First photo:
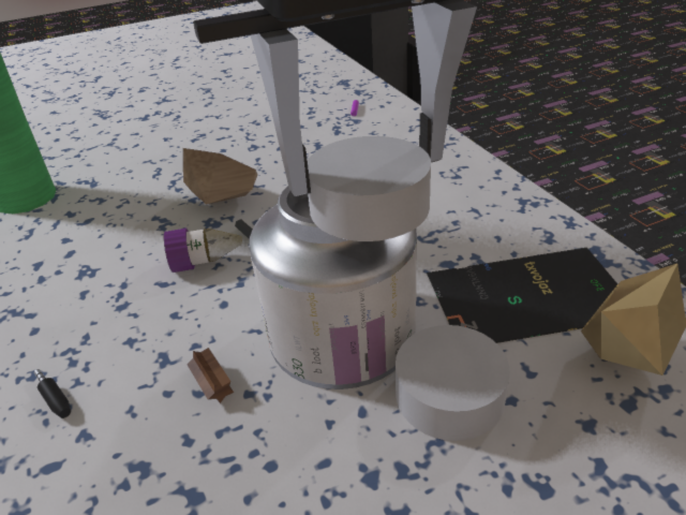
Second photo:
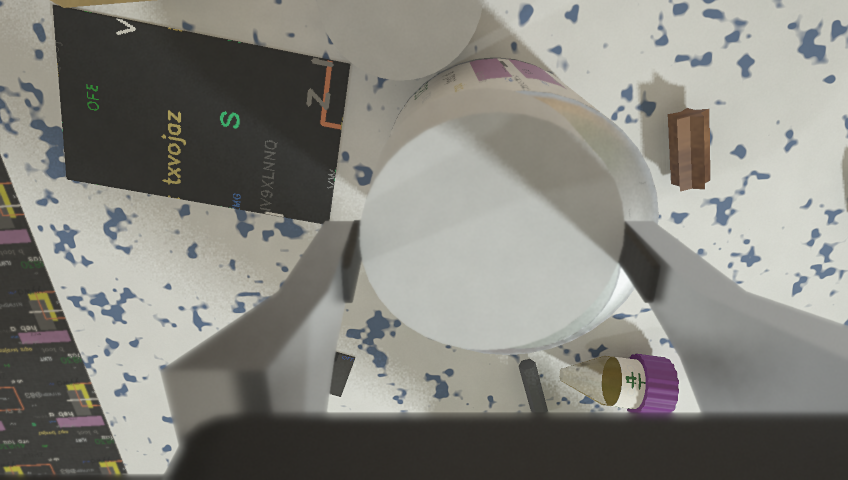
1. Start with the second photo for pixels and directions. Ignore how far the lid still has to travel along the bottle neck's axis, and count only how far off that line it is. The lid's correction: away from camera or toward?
Away from the camera.
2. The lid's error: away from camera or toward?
Toward the camera.
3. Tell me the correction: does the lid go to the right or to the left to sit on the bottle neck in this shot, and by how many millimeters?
To the right, 5.5 millimeters
